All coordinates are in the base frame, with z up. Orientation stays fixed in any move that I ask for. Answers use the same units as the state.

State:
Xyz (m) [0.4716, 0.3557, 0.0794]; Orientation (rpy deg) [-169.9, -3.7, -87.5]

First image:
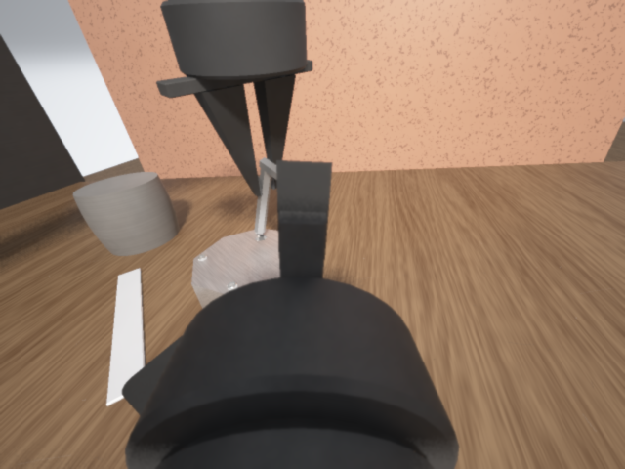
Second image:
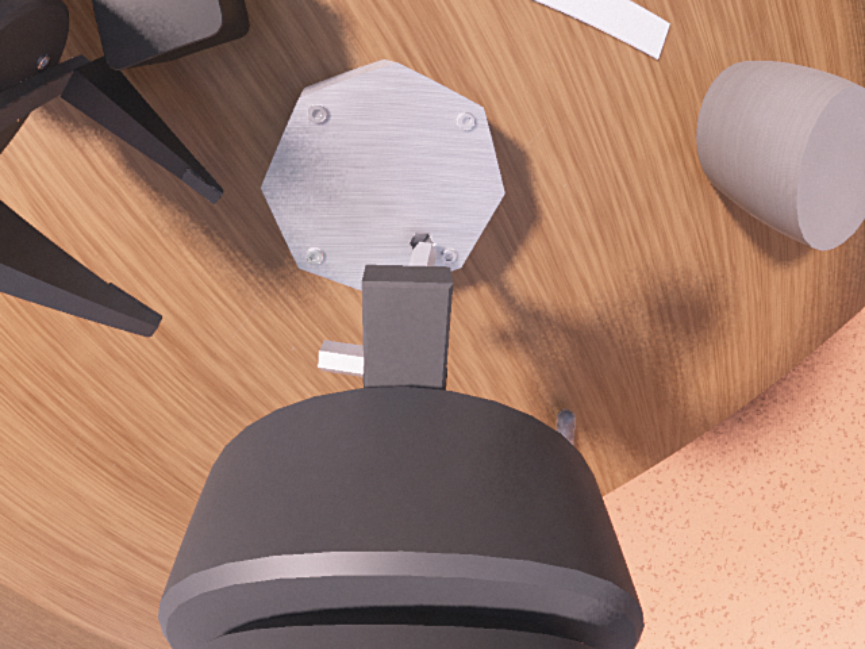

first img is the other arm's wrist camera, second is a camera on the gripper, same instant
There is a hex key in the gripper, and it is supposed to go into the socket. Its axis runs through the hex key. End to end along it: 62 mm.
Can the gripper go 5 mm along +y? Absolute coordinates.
[0.4716, 0.3607, 0.0794]
